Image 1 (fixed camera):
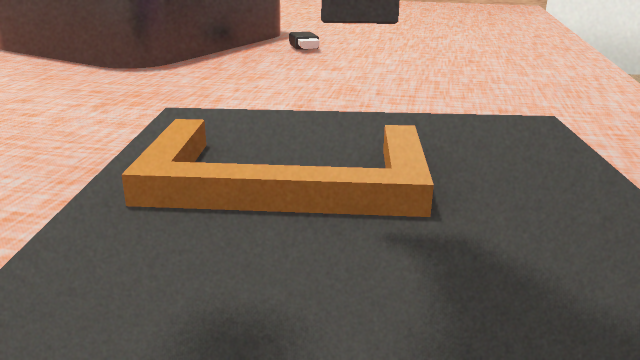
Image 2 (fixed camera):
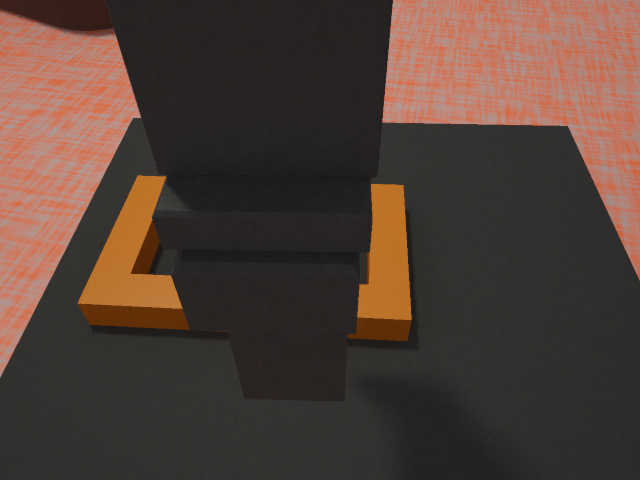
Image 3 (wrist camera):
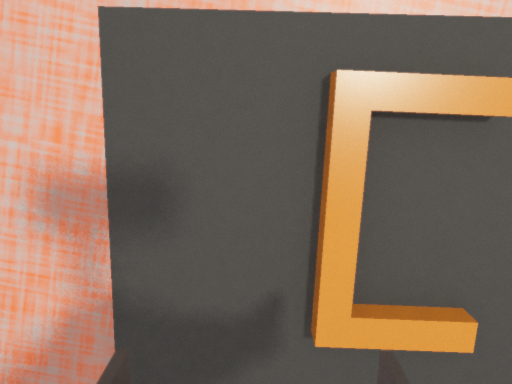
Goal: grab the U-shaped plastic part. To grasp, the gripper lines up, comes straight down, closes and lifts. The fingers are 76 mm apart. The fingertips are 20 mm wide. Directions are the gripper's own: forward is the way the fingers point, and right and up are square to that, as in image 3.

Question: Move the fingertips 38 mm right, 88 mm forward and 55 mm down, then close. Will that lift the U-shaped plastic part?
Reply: No.
